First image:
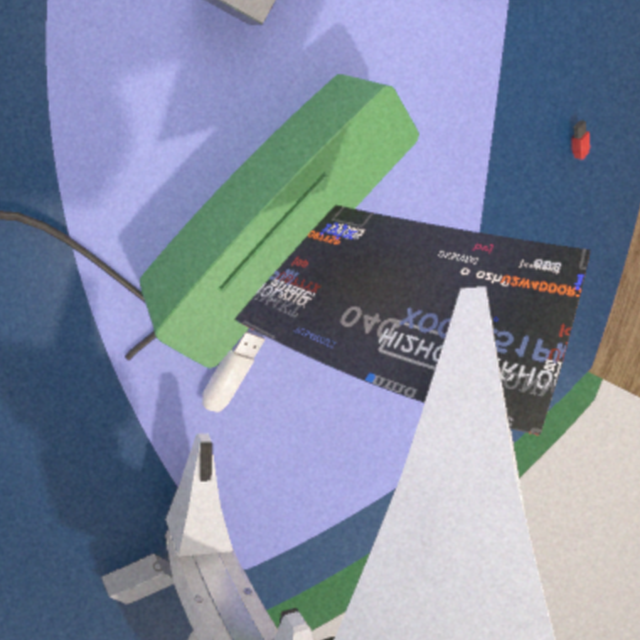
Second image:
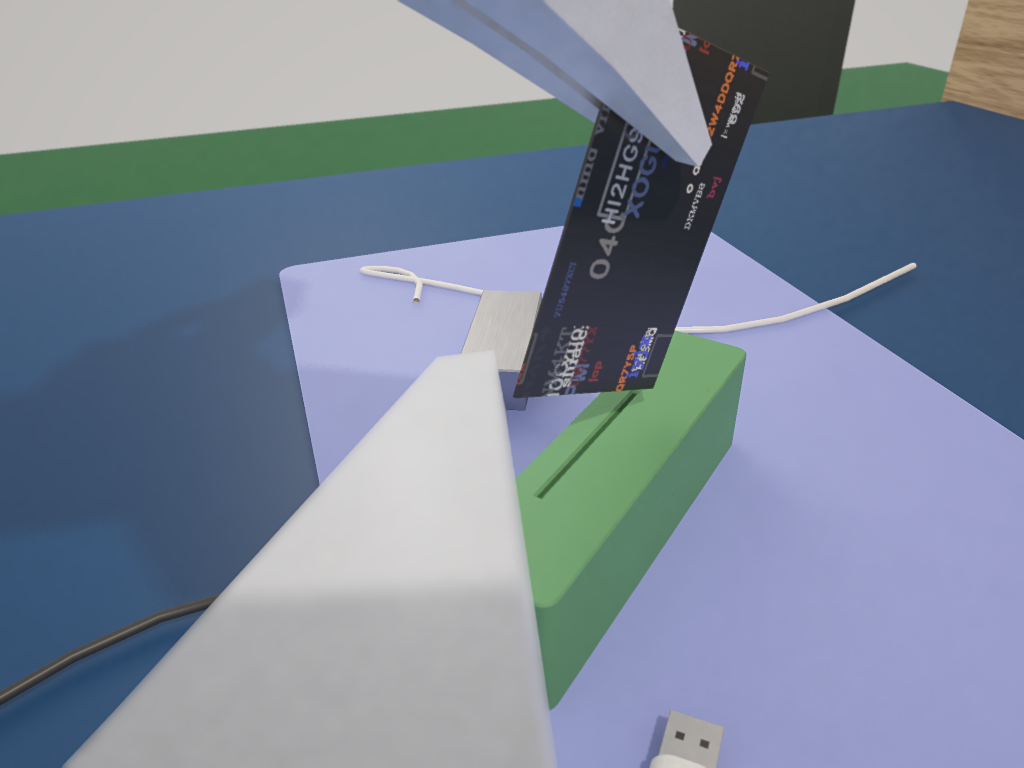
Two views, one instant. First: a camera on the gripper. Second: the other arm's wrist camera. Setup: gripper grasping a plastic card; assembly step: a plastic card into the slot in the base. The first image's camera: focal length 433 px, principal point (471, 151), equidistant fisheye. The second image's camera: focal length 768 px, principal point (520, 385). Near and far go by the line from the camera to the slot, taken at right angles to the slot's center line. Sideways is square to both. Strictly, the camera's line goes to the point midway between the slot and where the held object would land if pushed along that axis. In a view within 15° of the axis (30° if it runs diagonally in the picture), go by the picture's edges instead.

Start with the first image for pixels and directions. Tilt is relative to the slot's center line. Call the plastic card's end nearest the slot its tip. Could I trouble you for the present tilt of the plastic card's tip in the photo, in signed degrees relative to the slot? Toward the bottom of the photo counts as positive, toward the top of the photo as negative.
+20°
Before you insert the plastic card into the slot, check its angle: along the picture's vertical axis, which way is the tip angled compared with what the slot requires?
Down
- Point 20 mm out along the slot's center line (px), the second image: (594, 376)
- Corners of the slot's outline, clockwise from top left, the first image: (322, 176), (324, 179), (224, 288), (221, 286)
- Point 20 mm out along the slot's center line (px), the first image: (298, 258)
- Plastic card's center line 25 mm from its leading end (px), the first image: (351, 277)
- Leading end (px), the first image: (288, 257)
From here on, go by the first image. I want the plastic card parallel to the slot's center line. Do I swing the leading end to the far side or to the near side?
Far side
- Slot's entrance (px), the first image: (272, 232)
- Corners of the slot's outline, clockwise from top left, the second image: (631, 392), (636, 393), (543, 494), (538, 492)
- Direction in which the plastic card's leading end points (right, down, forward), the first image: [-0.93, -0.10, 0.36]
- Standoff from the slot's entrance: 16 mm
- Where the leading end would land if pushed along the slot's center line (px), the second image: (587, 442)
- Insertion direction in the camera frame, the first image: [-0.74, -0.26, 0.63]
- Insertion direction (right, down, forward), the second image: [0.02, 0.84, 0.54]
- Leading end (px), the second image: (589, 392)
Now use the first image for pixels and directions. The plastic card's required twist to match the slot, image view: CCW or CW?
CCW
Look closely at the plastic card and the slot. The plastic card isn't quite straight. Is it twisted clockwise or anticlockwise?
clockwise
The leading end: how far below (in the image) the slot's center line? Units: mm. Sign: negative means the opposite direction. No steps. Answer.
2
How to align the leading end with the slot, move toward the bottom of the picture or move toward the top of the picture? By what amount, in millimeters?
Up, 2 mm
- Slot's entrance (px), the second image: (591, 438)
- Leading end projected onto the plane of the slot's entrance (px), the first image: (268, 236)
